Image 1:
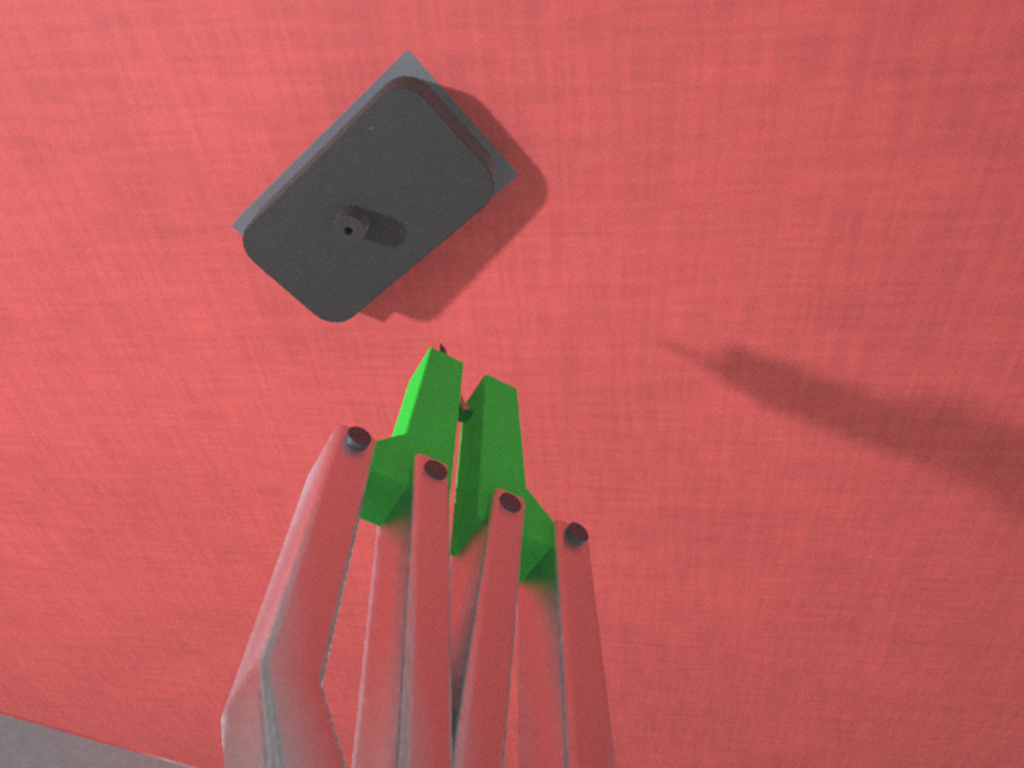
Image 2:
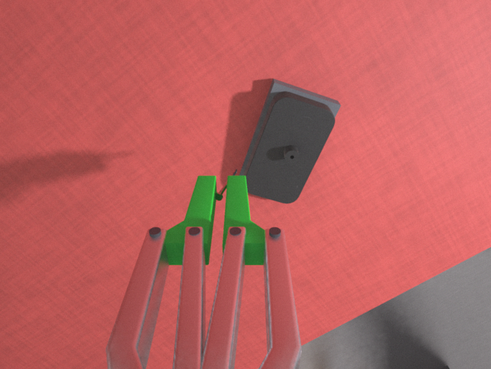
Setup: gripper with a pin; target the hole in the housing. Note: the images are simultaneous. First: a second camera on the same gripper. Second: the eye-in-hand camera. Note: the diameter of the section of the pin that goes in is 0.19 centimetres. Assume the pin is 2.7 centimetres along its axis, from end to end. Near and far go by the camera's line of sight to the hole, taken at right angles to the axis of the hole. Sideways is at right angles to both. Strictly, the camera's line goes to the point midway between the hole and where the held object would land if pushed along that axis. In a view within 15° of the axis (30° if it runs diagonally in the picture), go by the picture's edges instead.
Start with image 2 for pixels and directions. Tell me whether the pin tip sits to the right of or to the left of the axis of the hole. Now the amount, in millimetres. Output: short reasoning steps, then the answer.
Leading end at (236, 168), hole at (292, 157)
Gap along the axis ≈ 22.7 mm
Pushed straight in, it lands at (237, 149)
Its miss has a component of 53.4 px to the left
Scale that way ≈ 1.71 px/mm
Offset = 53.4 / 1.71 = 31.2 mm
Final answer: 31.2 mm left
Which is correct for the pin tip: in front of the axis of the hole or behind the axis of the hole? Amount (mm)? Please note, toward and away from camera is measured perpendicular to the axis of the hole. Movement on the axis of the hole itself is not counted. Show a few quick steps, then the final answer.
Image 2: leading end at (236, 168), hole at (292, 157)
Image 1: leading end at (440, 343), hole at (348, 231)
Let g be the gap along the axis, d the offset away from image 2's camera, and s the offset to the right in image 2
s ≈ -31.2 mm
In image 2 it looks -0.9 mm out along the axis: 0.47 g + 0.87 d + 0.13 s = -0.9
In image 1 it looks 14.9 mm out along the axis: 0.45 g - 0.89 d + 0.09 s = 14.9
Solving: g = 22.5 mm, d = -8.5 mm
Final answer: 8.5 mm in front
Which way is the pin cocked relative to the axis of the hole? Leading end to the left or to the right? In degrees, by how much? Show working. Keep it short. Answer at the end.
Leading end at (236, 168)
20 mm back along its center line: (223, 189)
If it were straight, that would be at (236, 189)
The difference has a component of 12.9 px to the left
At about 2.05 px/mm, that's 12.9 / 2.05 = 6.3 mm
Its back end leans asin(6.3 / 20) = 18° that way, so its leading end points to the right
Final answer: 18° right
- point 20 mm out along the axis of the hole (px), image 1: (332, 265)
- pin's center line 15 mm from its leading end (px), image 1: (453, 382)
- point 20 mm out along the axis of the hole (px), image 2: (296, 174)
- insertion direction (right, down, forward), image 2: [0.00, -0.52, 0.85]
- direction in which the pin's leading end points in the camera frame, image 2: [0.31, -0.53, 0.79]
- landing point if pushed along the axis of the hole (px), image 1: (448, 300)
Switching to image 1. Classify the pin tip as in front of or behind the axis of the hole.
behind
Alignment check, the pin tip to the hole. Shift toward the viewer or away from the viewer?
toward
